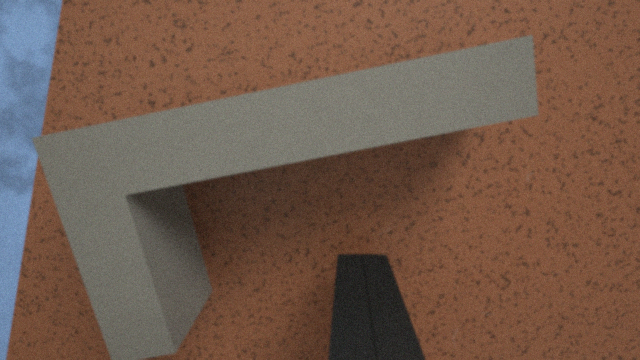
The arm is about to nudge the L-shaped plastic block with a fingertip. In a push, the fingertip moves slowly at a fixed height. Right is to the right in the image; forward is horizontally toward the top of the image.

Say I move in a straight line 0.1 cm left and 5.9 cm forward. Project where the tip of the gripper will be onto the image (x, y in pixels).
(361, 49)

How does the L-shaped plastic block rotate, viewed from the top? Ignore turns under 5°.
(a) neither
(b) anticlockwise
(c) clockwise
b
